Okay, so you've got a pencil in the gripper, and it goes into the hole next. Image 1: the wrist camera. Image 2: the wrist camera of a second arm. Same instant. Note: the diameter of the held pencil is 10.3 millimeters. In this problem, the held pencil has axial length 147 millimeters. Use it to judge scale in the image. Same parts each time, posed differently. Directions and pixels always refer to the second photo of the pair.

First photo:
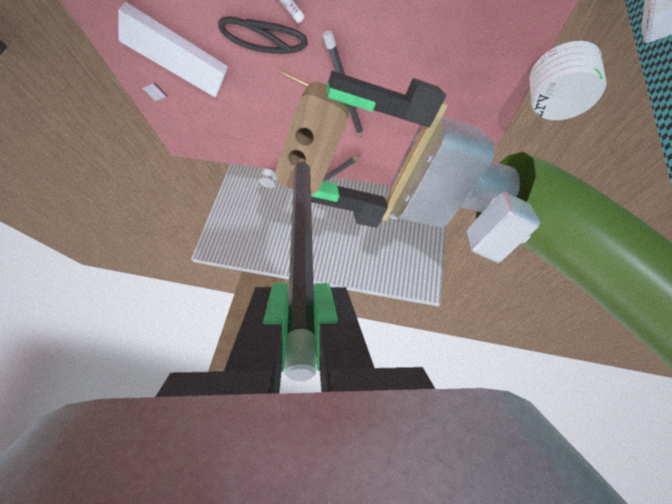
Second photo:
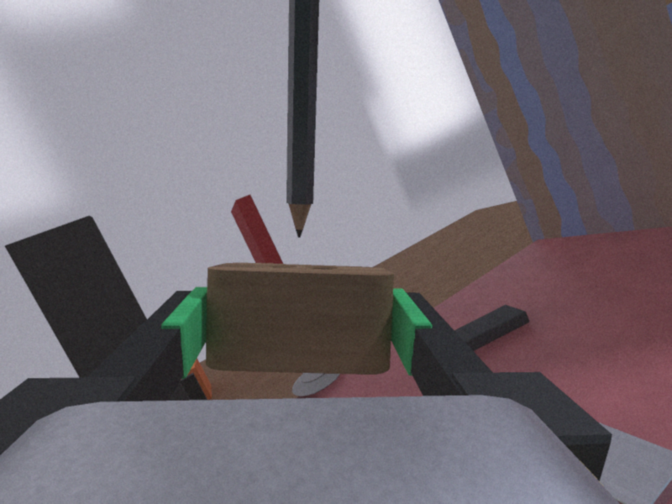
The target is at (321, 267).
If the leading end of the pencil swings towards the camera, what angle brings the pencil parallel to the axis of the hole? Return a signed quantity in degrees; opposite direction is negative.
9.9
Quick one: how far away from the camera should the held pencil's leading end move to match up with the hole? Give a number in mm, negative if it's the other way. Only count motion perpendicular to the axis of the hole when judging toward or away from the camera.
3.1

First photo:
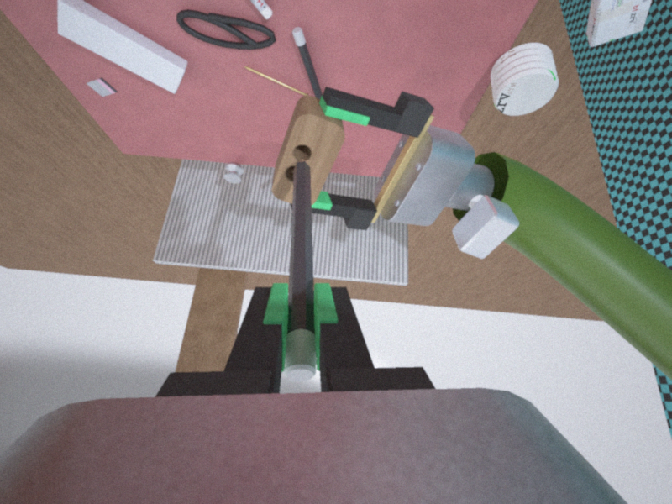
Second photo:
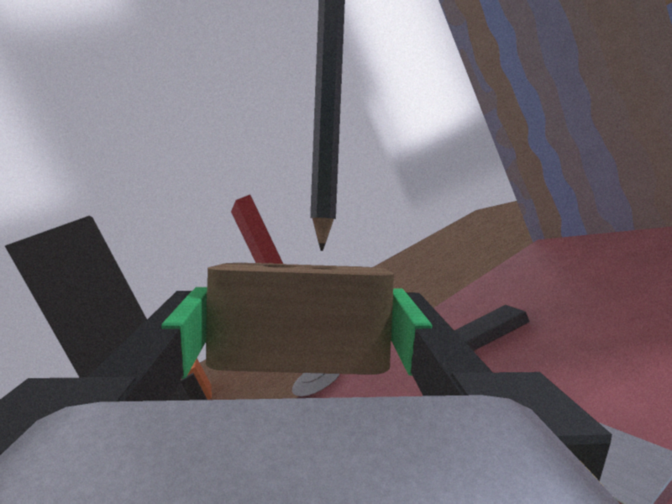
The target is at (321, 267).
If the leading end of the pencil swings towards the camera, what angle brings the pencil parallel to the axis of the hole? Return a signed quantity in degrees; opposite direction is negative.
0.2
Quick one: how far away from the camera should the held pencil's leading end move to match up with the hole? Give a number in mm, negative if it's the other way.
-0.1

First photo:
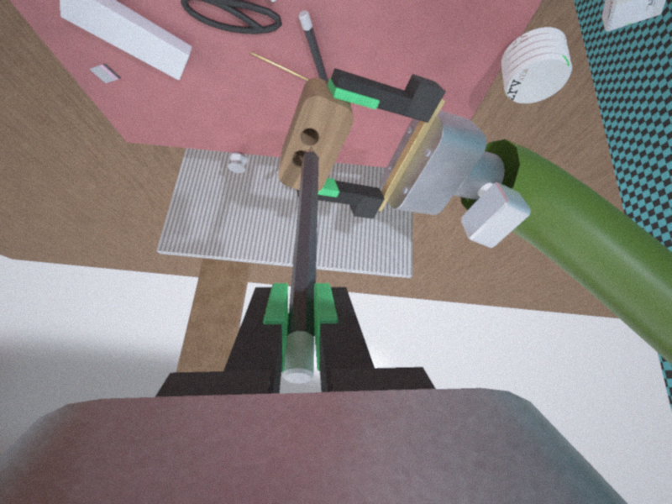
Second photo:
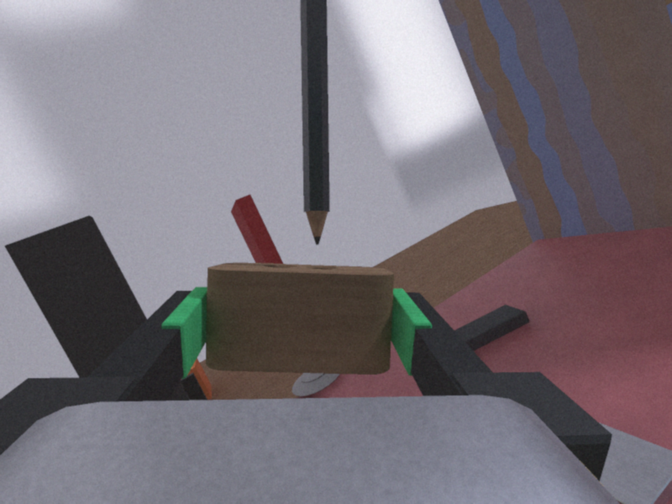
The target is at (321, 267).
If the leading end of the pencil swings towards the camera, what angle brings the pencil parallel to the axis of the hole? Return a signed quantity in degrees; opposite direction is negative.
-0.7
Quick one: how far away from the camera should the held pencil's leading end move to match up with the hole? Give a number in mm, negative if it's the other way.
1.6

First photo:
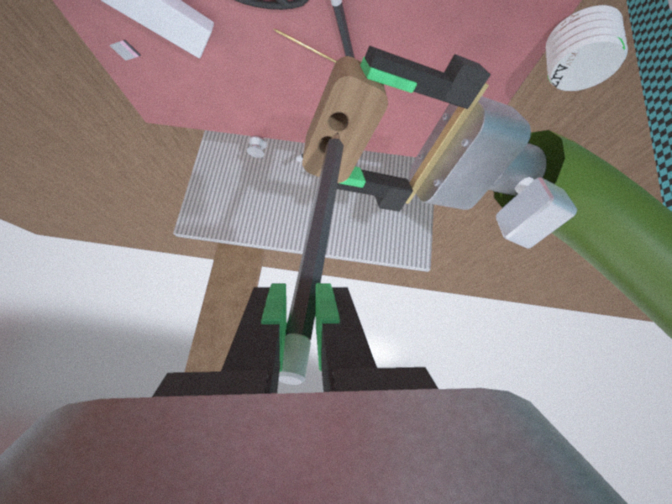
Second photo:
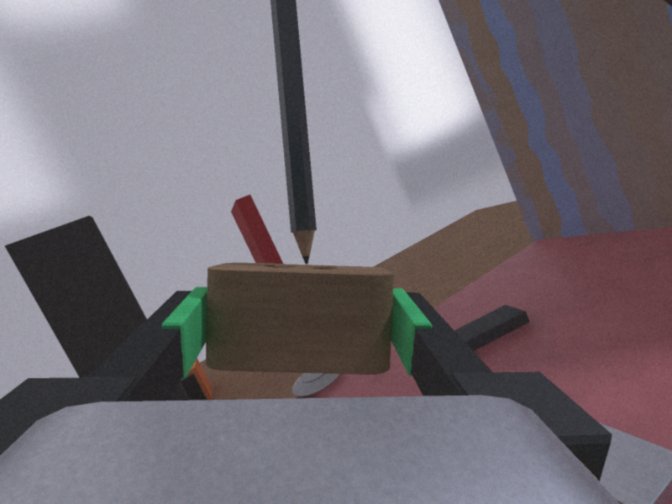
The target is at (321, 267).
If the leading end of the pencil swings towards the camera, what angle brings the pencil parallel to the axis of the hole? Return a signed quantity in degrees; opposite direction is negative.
-3.8
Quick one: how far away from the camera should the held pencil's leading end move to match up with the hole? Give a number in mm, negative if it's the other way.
1.7

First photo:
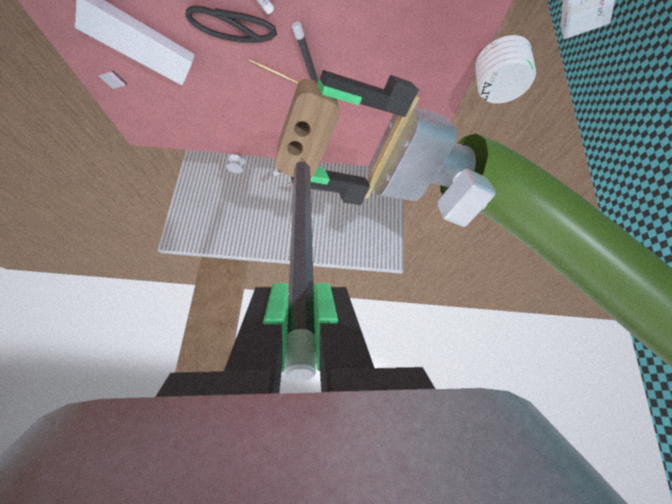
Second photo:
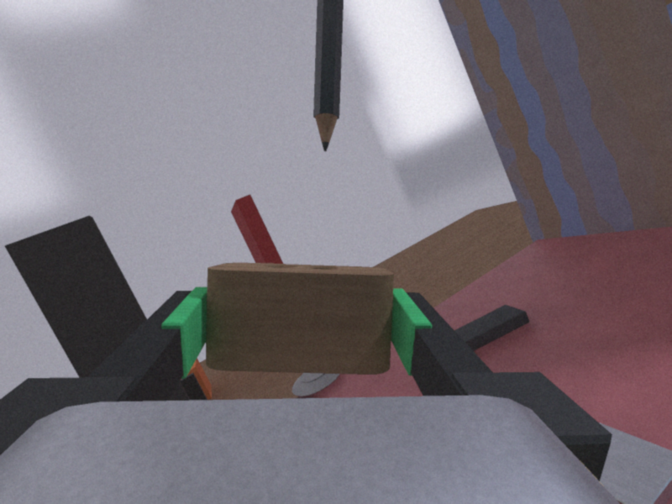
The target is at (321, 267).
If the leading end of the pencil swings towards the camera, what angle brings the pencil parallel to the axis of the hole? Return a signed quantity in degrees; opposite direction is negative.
0.0
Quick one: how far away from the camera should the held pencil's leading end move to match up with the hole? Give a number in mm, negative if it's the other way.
0.0
